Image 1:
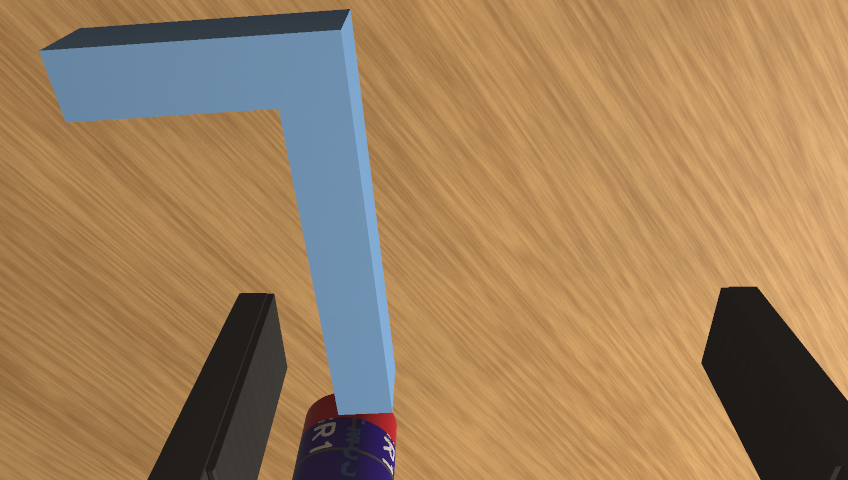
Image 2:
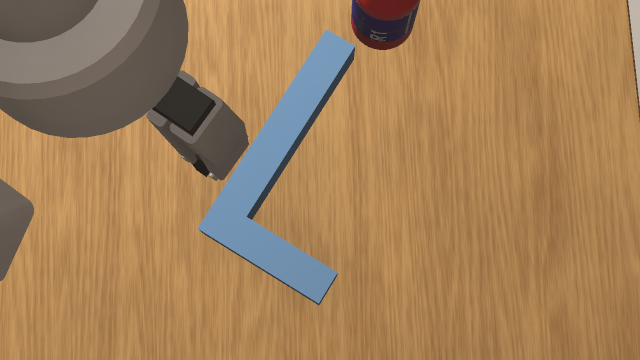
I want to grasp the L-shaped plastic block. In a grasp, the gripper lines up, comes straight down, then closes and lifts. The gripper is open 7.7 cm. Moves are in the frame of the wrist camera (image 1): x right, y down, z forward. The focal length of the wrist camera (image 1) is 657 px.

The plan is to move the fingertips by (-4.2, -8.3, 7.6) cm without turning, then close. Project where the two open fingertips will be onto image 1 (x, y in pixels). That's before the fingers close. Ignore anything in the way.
(194, 16) and (453, 10)

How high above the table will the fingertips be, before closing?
1.3 cm

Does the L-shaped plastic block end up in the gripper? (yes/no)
no

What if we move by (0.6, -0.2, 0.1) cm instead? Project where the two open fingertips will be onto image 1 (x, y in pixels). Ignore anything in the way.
(313, 321) and (739, 316)

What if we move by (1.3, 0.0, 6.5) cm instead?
(380, 299) and (656, 295)

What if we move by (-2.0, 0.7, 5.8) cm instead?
(254, 327) and (540, 324)

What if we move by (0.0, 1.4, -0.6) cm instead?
(273, 419) and (726, 414)

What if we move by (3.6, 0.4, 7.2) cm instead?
(457, 312) and (725, 308)

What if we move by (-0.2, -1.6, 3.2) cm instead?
(304, 243) and (641, 238)
